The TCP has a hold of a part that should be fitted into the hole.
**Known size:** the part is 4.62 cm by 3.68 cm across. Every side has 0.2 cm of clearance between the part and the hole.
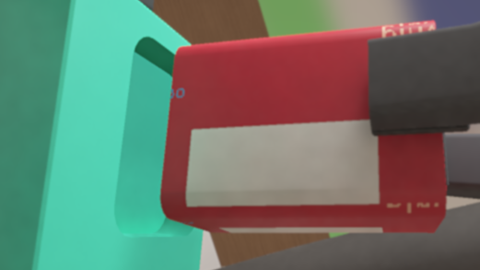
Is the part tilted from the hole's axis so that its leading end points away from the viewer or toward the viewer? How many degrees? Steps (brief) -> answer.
If it were straight, the part would be seen about 62° from end-on
It's seen about 66° from end-on
Its rear end leans 66 - 62 = 4° away from the viewer, so its leading end points toward the viewer
=> 4° toward

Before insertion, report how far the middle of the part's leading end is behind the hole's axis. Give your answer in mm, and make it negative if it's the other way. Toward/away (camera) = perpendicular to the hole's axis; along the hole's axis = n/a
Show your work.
Leading end at (198, 145), hole at (170, 145)
Gap along the axis ≈ 5.9 mm
Pushed straight in, it lands at (180, 144)
Its miss has a component of 10.1 px away from the viewer
Scale that way ≈ 1.87 px/mm
Offset = 10.1 / 1.87 = 5.4 mm
=> 5.4

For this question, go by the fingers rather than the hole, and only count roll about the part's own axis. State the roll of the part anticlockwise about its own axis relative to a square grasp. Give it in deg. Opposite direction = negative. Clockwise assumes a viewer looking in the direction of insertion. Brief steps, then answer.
Across its leading end, its midline runs from (191, 226) to (205, 71)
Square in the fingers, that would run from (189, 225) to (207, 73)
So it's rolled about 4° anticlockwise
=> 4

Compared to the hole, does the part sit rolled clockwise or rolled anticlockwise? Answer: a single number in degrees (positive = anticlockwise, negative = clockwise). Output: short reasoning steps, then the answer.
Across its leading end, its midline runs from (191, 226) to (205, 71)
Matched to the hole, that would run from (196, 227) to (201, 67)
So it's rolled about 7° clockwise
=> -7

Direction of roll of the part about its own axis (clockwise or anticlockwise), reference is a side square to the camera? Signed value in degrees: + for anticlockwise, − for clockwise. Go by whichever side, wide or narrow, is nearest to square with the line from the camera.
-19

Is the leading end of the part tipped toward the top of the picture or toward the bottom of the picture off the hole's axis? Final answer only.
Down

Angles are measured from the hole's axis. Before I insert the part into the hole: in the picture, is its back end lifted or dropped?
Lifted

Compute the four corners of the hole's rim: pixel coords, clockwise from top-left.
(136, 25), (211, 81), (195, 236), (110, 237)

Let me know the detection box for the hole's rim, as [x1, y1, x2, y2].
[110, 25, 211, 237]

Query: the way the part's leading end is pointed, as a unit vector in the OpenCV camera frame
[-0.97, 0.03, 0.22]

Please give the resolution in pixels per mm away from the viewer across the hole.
2.0

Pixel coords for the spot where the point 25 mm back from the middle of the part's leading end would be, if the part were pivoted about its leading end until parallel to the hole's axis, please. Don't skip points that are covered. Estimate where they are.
(283, 147)
